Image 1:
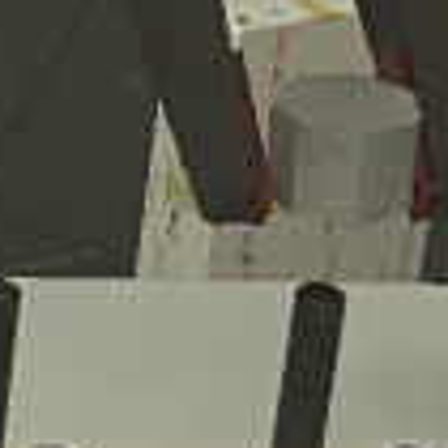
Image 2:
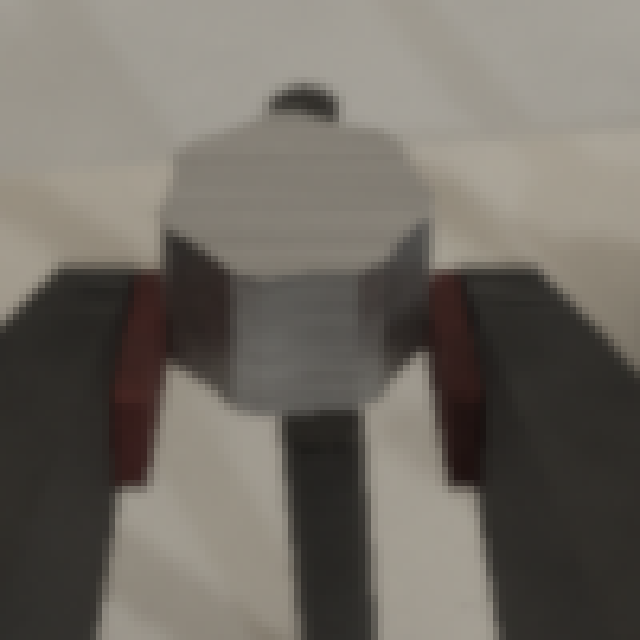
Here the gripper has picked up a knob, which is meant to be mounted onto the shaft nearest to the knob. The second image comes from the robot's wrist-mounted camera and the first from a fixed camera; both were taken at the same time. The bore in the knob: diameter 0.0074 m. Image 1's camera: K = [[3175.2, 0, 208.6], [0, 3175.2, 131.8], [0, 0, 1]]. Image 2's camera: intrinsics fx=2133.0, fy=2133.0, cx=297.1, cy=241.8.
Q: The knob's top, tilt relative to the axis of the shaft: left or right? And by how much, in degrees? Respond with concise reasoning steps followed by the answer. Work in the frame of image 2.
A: Bottom at (295, 331)
10 mm back along its center line: (295, 227)
If it were straight, that would be at (286, 228)
The difference has a component of 8.9 px right
At about 13.83 px/mm, that's 8.9 / 13.83 = 0.6 mm
Its top leans asin(0.6 / 10) = 3° that way, so its bottom points left
Answer: 3° right
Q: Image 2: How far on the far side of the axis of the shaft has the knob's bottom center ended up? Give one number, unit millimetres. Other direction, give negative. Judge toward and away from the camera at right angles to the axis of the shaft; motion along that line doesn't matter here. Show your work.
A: Image 2: bottom at (295, 331), shaft at (321, 419)
Image 1: bottom at (338, 194), shaft at (321, 291)
Let g be the gap along the axis, d the offset away from image 2's camera, and s the offset to the right in image 2
s ≈ -1.4 mm
In image 2 it looks 6.7 mm out along the axis: 0.72 g + 0.69 d = 6.7
In image 1 it looks 12.9 mm out along the axis: 0.9 g - 0.41 d - 0.15 s = 12.9
Solving: g = 12.6 mm, d = -3.4 mm
Answer: -3.4
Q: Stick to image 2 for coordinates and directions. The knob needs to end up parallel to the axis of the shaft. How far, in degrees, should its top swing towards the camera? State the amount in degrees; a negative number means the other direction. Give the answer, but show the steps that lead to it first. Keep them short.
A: Bottom at (295, 331)
10 mm back along its center line: (295, 227)
If it were straight, that would be at (286, 228)
The difference has a component of 0.1 px farther from the camera
At about 8.65 px/mm, that's 0.1 / 8.65 = 0.0 mm
Its top leans asin(0.0 / 10) = 0° that way
Answer: 0
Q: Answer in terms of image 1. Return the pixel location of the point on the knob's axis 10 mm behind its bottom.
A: (345, 125)
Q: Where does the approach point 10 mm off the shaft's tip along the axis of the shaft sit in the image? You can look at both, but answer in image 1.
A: (332, 223)
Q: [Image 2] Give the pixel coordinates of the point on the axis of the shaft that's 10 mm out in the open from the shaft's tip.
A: (313, 325)
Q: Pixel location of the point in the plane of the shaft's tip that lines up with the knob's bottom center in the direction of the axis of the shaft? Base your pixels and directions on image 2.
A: (305, 450)
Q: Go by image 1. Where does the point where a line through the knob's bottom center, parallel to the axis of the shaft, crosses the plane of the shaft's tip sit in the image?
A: (325, 280)
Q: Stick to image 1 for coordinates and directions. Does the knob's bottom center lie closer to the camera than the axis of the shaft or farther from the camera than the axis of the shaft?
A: Farther
